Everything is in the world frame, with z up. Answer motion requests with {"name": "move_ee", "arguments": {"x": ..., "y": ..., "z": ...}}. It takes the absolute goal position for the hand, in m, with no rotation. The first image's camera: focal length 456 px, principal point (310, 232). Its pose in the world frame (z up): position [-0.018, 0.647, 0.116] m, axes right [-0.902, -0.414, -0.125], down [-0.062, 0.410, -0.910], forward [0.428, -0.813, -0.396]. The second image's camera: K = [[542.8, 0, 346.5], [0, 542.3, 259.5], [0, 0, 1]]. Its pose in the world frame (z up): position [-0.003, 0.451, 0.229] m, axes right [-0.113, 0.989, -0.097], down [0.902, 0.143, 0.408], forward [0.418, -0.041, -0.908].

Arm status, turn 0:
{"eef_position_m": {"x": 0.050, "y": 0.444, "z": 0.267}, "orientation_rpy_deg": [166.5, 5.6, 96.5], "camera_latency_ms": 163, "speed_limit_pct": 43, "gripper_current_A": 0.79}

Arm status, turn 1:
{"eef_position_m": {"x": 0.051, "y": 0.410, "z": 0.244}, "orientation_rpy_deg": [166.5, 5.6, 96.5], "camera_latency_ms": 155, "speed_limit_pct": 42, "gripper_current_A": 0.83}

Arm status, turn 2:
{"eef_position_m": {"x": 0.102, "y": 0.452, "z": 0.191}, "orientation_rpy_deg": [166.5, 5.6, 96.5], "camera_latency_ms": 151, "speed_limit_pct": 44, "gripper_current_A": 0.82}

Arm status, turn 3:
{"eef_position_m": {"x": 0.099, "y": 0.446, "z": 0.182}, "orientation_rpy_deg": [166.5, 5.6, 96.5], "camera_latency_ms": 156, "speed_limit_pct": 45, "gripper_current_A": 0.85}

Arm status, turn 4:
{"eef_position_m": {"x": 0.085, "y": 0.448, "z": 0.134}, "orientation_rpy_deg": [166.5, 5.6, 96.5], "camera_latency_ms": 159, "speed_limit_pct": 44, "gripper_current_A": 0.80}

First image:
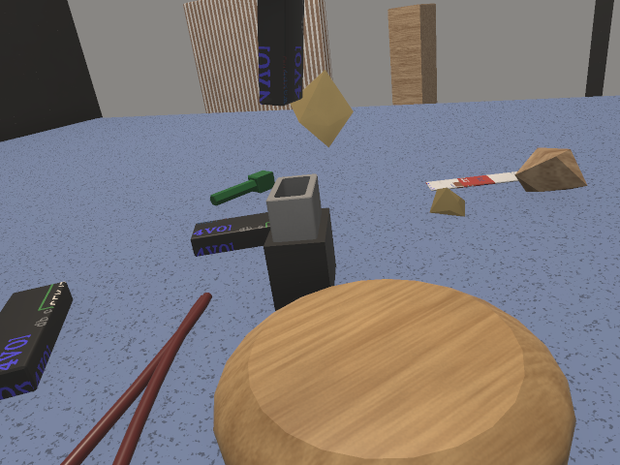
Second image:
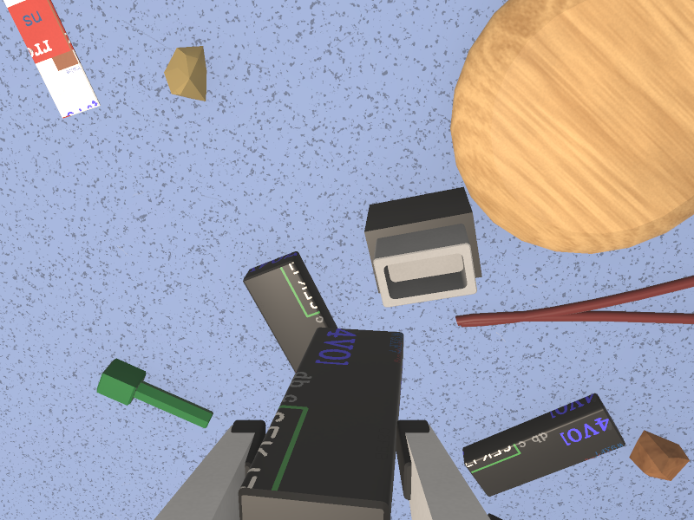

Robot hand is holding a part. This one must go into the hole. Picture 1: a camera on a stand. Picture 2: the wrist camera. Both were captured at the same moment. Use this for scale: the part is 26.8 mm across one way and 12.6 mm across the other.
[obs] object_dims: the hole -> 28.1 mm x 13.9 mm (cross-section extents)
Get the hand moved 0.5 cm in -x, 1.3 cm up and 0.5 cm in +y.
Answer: {"name": "move_ee", "arguments": {"x": 0.080, "y": 0.453, "z": 0.147}}

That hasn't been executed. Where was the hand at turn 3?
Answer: {"x": 0.099, "y": 0.446, "z": 0.182}
